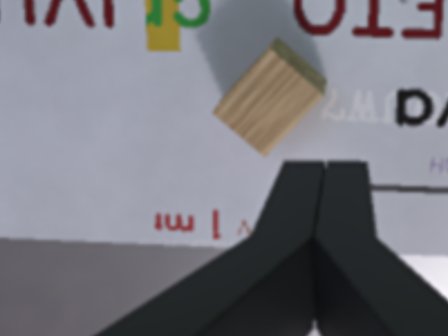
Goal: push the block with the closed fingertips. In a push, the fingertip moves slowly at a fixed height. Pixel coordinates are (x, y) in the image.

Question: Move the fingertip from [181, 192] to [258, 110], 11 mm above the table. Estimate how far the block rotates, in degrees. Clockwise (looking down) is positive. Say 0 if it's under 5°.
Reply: 0
